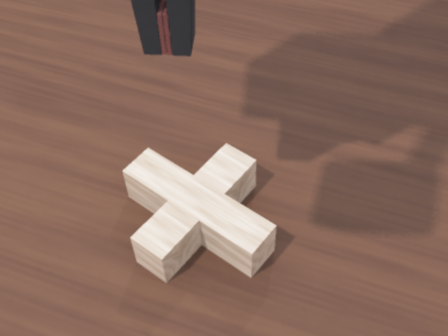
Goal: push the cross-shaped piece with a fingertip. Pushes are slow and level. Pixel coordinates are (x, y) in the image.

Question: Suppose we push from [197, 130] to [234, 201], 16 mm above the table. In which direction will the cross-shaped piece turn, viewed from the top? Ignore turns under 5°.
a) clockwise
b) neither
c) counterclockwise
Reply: a

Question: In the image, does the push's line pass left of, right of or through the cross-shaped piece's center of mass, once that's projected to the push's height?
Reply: Right of it
